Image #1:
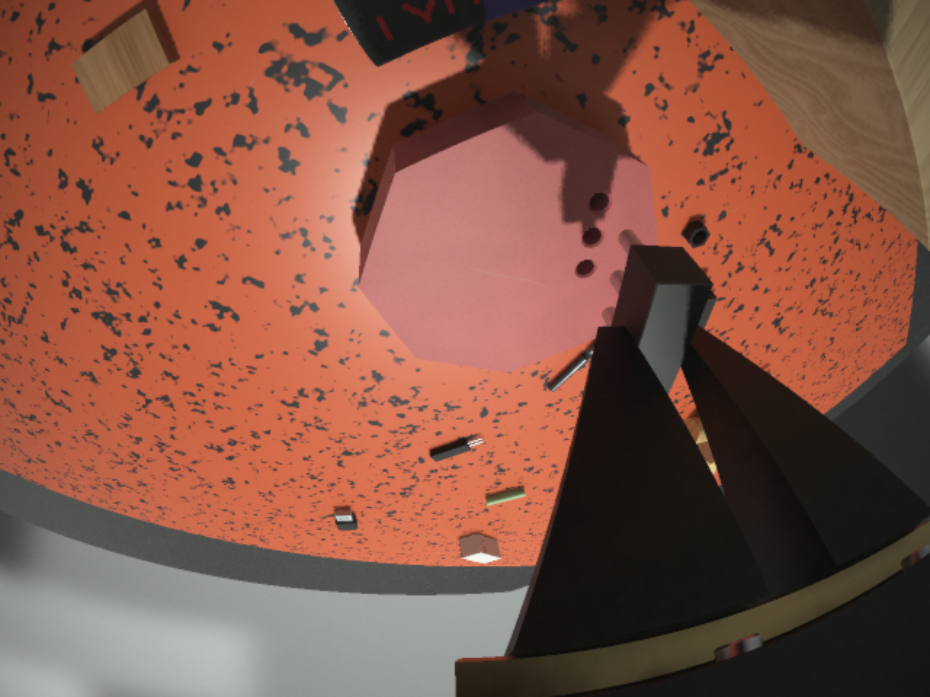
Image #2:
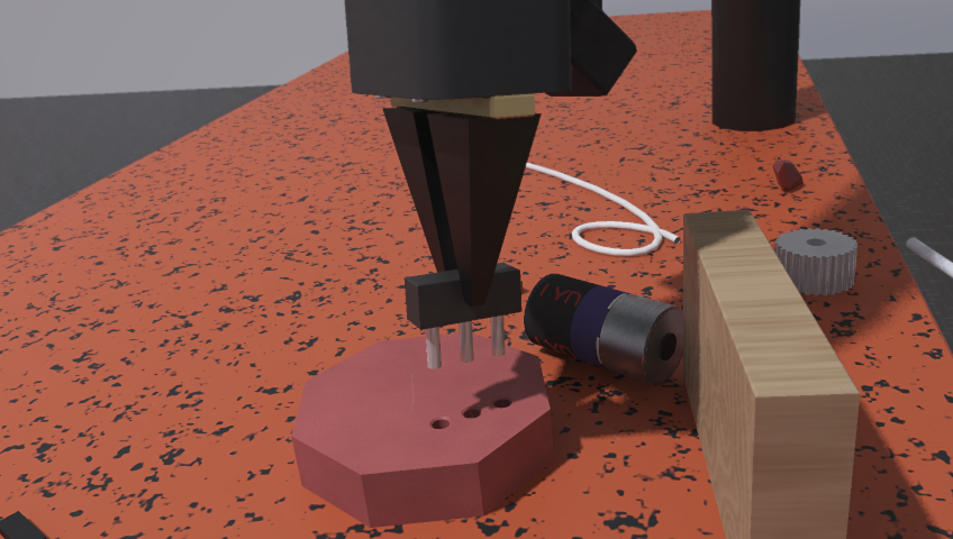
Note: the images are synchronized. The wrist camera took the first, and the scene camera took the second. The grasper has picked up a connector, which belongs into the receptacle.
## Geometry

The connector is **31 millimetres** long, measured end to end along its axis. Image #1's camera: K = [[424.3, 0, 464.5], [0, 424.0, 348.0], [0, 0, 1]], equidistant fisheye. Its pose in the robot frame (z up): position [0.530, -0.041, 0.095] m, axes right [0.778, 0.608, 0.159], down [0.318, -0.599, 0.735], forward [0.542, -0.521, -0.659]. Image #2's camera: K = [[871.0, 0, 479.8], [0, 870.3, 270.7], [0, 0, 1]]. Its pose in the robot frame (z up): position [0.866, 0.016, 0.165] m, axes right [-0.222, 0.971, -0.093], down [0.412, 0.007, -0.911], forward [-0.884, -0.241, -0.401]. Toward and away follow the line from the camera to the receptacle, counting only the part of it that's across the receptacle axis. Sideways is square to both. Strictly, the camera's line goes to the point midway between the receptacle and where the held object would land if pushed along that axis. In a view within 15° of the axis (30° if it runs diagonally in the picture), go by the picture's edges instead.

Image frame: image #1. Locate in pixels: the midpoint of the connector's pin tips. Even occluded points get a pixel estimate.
[618, 277]

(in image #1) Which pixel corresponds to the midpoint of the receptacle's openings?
[592, 237]

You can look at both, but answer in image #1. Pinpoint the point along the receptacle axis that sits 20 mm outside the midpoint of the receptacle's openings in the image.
[620, 278]

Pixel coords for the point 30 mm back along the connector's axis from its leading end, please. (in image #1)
[659, 353]

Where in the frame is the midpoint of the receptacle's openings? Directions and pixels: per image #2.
[471, 412]

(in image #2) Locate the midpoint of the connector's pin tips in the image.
[467, 360]

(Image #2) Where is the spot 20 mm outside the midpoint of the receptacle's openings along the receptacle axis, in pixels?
[466, 363]

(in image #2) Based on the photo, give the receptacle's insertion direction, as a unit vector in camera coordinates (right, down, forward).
[0.09, 0.91, 0.40]

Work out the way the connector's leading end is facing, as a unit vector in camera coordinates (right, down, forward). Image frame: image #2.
[0.05, 0.97, 0.25]

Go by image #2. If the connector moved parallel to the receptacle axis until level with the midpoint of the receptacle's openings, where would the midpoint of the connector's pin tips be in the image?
[472, 410]

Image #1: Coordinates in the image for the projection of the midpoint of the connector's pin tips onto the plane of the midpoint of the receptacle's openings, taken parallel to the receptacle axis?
[590, 235]

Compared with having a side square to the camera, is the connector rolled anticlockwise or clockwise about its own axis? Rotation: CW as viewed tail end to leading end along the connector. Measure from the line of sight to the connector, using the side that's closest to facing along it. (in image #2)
Anticlockwise

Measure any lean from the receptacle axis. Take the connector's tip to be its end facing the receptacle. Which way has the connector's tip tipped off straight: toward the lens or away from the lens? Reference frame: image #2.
Toward the lens, by 9°.

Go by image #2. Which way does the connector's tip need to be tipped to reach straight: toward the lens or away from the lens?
Away from the lens, by 9°.

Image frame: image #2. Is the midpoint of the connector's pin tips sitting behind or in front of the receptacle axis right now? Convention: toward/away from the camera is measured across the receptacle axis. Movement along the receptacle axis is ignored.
Behind

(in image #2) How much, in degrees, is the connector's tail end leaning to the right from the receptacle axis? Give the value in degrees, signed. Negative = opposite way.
3

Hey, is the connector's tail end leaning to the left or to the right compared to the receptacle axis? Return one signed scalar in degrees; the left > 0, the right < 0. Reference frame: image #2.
-3
